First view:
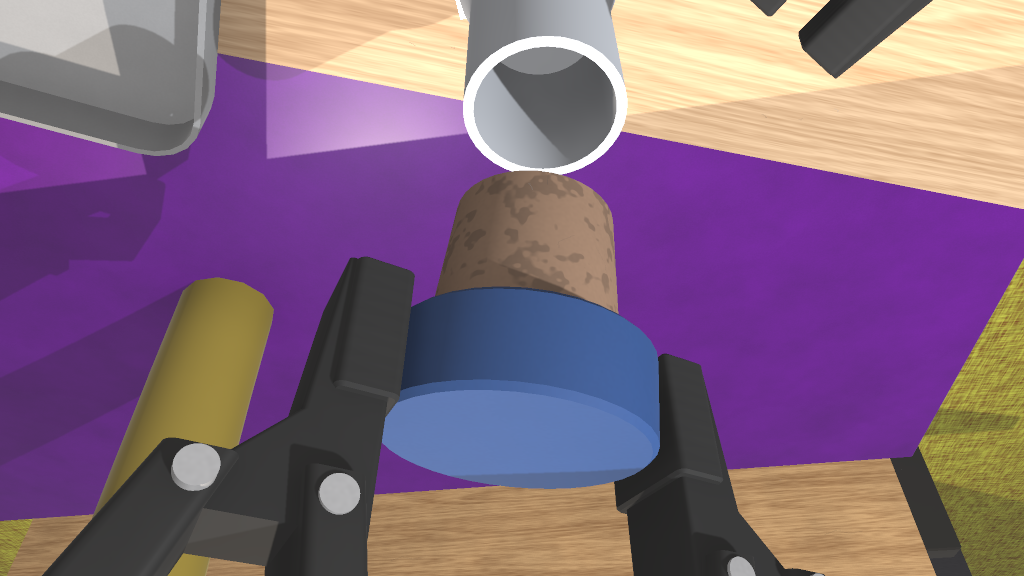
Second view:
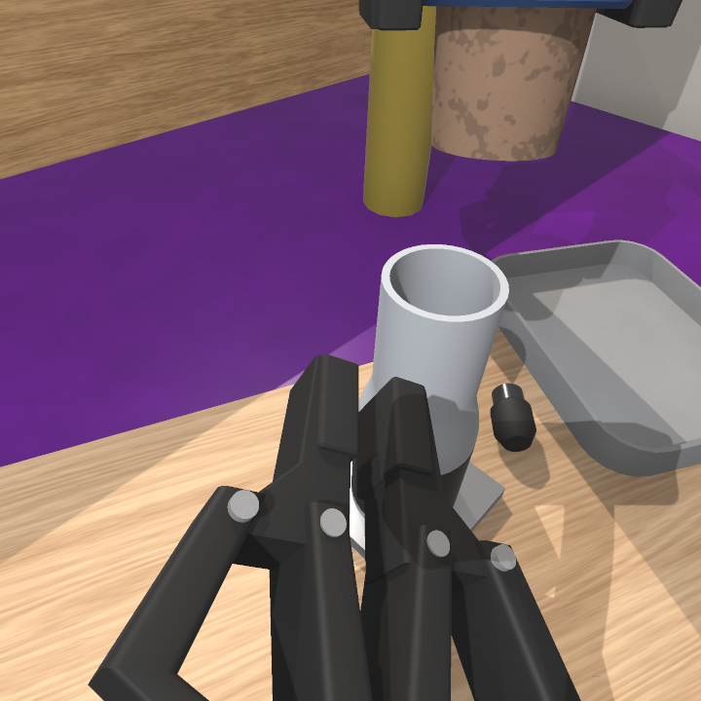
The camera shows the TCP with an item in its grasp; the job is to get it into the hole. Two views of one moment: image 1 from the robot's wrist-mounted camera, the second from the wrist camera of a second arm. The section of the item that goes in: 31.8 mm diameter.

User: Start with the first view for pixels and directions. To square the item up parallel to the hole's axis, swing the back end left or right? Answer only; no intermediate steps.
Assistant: Right
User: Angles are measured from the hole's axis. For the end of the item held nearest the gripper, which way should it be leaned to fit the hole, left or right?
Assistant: right
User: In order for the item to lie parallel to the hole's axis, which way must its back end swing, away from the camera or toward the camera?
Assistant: Toward
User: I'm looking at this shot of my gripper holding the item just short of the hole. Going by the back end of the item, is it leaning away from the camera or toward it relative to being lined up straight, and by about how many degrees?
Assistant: Away from the camera, 9°
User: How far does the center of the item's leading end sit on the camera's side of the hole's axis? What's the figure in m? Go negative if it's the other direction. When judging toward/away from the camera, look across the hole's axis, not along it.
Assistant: 0.004
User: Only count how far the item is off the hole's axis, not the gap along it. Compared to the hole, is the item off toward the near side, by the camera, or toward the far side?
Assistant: Toward the near side, 4 mm.
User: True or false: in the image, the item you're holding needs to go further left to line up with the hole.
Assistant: False
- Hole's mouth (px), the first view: (544, 112)
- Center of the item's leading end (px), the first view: (534, 222)
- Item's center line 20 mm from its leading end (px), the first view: (525, 315)
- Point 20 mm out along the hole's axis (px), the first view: (548, 167)
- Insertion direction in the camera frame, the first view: [0.00, -0.75, 0.66]
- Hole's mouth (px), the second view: (444, 279)
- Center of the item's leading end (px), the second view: (492, 145)
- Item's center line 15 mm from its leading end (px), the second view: (503, 74)
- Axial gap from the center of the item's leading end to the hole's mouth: 0.040 m
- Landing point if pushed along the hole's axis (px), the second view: (461, 281)
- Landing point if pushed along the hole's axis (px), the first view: (530, 99)
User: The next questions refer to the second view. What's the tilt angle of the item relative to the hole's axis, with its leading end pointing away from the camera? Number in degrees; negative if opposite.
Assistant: -10
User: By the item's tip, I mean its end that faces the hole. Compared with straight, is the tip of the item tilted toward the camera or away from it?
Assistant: The tip is tilted 10° toward the camera.
